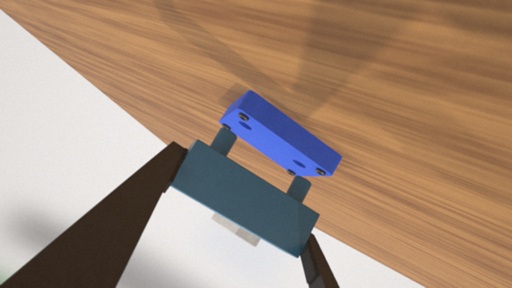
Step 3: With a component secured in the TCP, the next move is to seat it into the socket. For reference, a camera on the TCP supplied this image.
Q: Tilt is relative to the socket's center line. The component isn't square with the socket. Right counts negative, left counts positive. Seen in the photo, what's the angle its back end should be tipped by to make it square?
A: 3°

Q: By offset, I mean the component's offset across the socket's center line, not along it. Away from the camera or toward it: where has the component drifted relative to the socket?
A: Toward it

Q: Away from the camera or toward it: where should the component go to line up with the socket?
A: Away from it

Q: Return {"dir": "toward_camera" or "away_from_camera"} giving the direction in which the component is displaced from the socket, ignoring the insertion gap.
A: {"dir": "toward_camera"}
